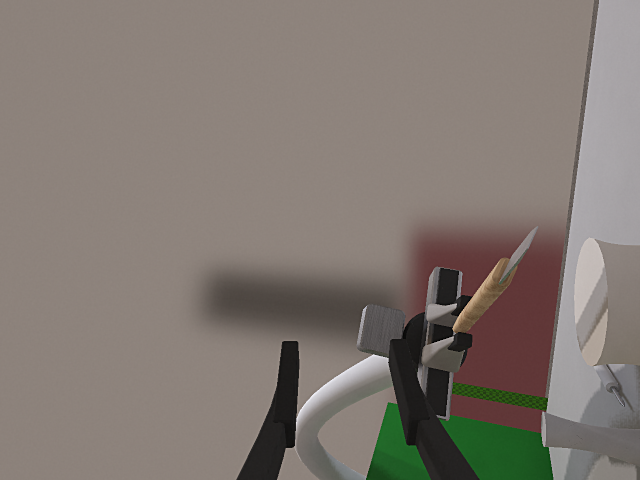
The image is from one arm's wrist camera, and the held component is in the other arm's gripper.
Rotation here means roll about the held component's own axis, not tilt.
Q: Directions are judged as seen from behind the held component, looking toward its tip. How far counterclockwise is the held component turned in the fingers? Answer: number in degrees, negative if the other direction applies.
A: 21
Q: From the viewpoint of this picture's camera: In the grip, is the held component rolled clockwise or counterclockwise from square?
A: Clockwise
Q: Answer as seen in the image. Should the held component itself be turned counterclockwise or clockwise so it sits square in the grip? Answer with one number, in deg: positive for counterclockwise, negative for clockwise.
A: 21
